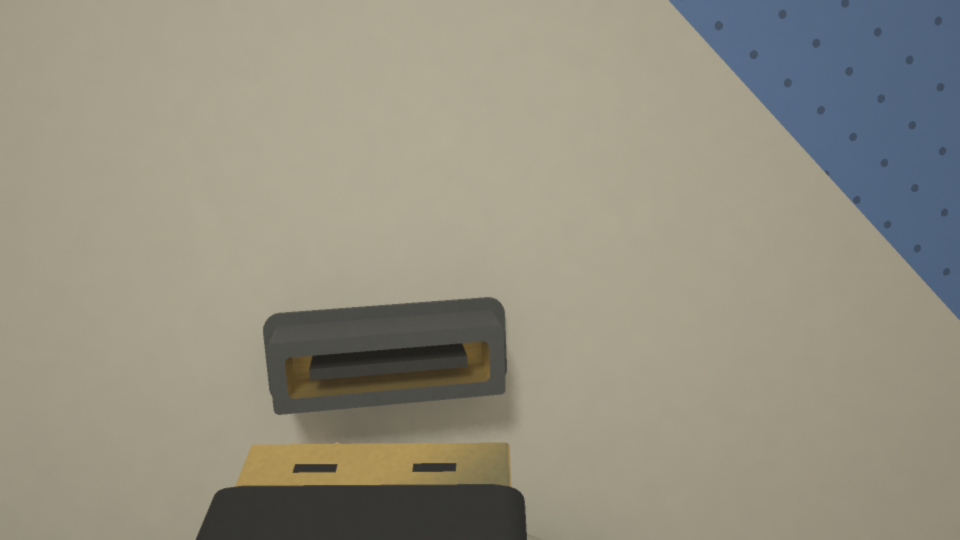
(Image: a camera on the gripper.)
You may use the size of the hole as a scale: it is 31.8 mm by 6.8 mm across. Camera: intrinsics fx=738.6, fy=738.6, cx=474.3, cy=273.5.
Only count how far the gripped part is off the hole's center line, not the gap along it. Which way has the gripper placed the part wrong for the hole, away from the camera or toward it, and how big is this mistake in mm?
Away from the camera, 2.1 mm.

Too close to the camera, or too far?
Too far.

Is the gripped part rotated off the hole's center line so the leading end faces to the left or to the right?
right

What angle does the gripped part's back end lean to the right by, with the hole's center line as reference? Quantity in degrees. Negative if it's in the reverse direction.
-9

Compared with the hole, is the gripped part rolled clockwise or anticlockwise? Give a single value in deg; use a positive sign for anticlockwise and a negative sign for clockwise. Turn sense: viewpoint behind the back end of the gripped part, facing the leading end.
0

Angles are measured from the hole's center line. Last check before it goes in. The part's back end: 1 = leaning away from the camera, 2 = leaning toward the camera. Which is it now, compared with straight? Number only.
1

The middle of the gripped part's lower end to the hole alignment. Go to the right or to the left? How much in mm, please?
right, 1.7 mm

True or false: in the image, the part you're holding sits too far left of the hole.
True
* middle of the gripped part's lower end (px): [381, 460]
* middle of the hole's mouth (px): [389, 369]
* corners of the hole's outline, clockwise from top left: [284, 357], [488, 341], [490, 381], [288, 399]
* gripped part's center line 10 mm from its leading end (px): [370, 526]
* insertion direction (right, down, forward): [-0.13, -0.20, 0.97]
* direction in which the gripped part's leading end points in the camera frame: [0.02, -0.50, 0.86]
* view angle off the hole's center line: 19 degrees
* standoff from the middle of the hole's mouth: 27.4 mm
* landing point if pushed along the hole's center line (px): [379, 383]
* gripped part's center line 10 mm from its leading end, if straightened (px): [382, 502]
